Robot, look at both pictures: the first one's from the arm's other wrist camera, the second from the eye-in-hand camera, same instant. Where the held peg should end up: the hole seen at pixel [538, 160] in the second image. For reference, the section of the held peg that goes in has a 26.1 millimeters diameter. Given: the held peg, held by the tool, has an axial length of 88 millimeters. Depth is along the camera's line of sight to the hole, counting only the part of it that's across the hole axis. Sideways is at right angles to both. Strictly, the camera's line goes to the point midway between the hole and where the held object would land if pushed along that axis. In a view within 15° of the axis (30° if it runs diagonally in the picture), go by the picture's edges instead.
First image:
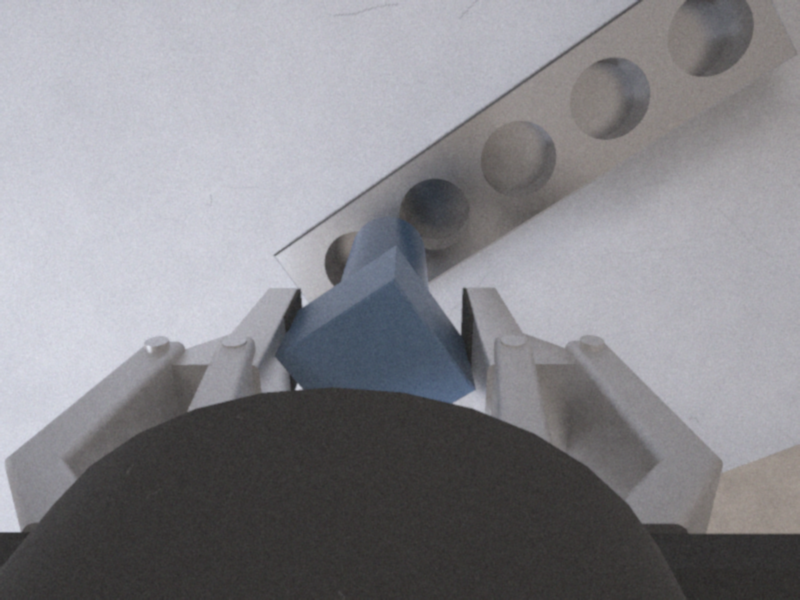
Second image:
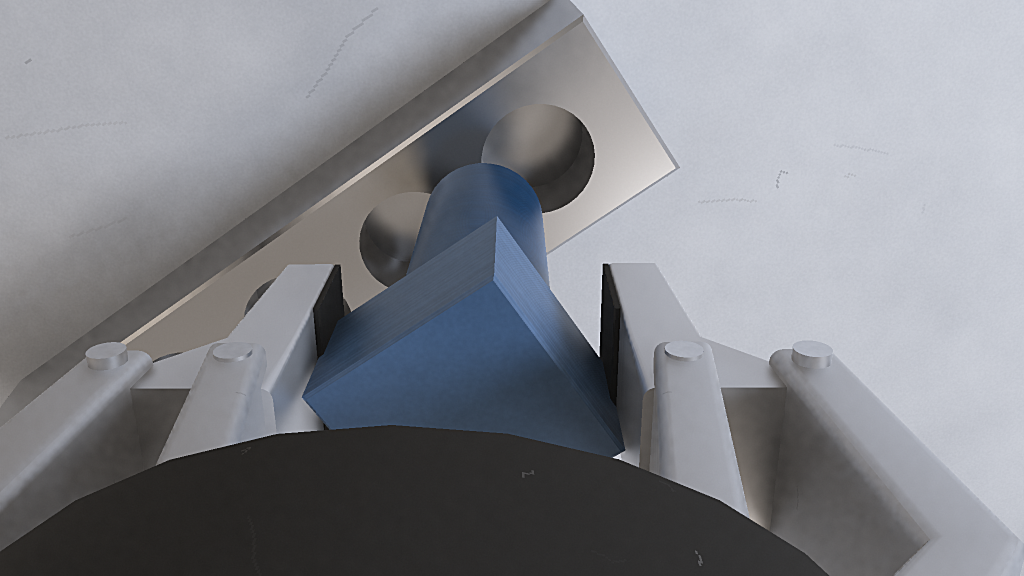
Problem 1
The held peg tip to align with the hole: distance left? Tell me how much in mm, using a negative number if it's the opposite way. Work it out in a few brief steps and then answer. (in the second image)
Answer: Leading end at [483, 220], hole at [538, 160]
Gap along the axis ≈ 14.6 mm
Pushed straight in, it lands at [480, 197]
Its miss has a component of 66.0 px left
Scale that way ≈ 4.27 px/mm
Offset = 66.0 / 4.27 = 15.5 mm
So: -15.5

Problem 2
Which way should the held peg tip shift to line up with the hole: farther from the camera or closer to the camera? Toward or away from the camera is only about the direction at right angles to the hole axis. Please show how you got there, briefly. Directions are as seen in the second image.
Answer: The second image: leading end at [483, 220], hole at [538, 160]
The first image: leading end at [388, 252], hole at [357, 265]
Let g be the gap along the axis, d the offset away from the second image's camera, and s the offset to the right in the second image
s ≈ -15.4 mm
In the second image it looks 8.1 mm out along the axis: 0.32 g + 0.94 d + 0.1 s = 8.1
In the first image it looks -9.9 mm out along the axis: 0.3 g - 0.64 d + 0.7 s = -9.9
Solving: g = 14.4 mm, d = 5.4 mm
So: Closer

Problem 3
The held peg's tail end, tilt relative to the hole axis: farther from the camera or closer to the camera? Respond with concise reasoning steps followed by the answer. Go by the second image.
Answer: If it were straight, the held peg would be seen about 22° from end-on
It's seen about 18° from end-on
Its tail end leans 22 - 18 = 4° closer to the camera, so its leading end points farther from the camera
So: Closer

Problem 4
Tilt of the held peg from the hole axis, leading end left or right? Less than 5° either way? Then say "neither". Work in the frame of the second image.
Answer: neither
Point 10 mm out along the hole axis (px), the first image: [353, 272]
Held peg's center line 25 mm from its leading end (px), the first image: [386, 275]
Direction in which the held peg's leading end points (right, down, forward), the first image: [0.01, -0.37, 0.93]
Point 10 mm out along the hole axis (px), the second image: [543, 173]
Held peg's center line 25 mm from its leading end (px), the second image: [480, 259]
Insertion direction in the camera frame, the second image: [-0.08, -0.43, 0.90]
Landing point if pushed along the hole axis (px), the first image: [392, 243]

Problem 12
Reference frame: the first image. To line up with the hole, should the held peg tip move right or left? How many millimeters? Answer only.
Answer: 7.3 mm left

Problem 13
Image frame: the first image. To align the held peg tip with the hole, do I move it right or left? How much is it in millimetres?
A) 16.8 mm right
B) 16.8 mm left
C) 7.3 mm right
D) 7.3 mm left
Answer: D
